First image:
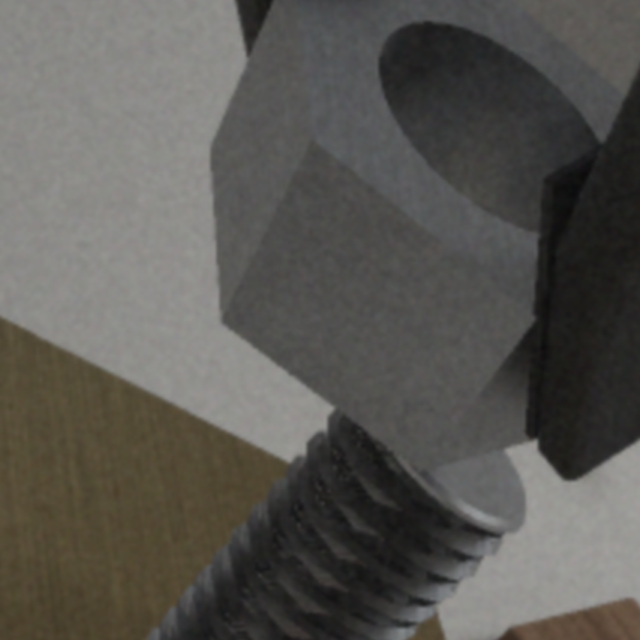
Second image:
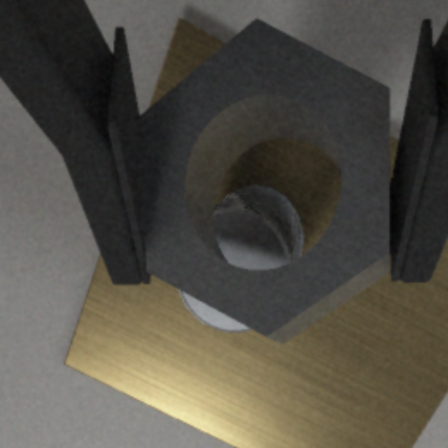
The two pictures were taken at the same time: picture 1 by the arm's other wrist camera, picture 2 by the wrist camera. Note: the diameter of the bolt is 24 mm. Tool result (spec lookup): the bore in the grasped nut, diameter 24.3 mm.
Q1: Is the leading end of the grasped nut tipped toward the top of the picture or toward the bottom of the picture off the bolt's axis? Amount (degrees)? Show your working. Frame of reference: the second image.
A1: Leading end at [279, 214]
20 mm back along its center line: [262, 185]
If it were straight, that would be at [271, 229]
The difference has a component of 42.8 px toward the top of the picture
At about 7.18 px/mm, that's 42.8 / 7.18 = 6.0 mm
Its back end leans asin(6.0 / 20) = 17° that way, so its leading end points toward the bottom of the picture
Answer: 17° down
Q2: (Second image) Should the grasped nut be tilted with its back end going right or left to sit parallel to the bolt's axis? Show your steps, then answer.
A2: Leading end at [279, 214]
20 mm back along its center line: [262, 185]
If it were straight, that would be at [271, 229]
The difference has a component of 10.3 px left
At about 6.42 px/mm, that's 10.3 / 6.42 = 1.6 mm
Its back end leans asin(1.6 / 20) = 5° that way, so its leading end points right
Answer: right
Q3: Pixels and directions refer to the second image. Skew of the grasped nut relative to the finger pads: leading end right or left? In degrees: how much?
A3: 9° right
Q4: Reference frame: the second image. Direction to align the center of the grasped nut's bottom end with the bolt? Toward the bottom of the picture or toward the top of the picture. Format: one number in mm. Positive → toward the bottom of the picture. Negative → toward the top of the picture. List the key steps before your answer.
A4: Leading end at [279, 214], bolt at [233, 273]
Gap along the axis ≈ 8.6 mm
Pushed straight on, it lands at [283, 208]
Its miss has a component of 65.6 px toward the top of the picture
Scale that way ≈ 5.67 px/mm
Offset = 65.6 / 5.67 = 11.6 mm
Answer: 11.6
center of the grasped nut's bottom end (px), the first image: [395, 296]
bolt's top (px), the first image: [452, 442]
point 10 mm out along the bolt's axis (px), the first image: [514, 374]
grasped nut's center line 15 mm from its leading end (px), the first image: [470, 177]
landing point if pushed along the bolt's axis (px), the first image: [343, 360]
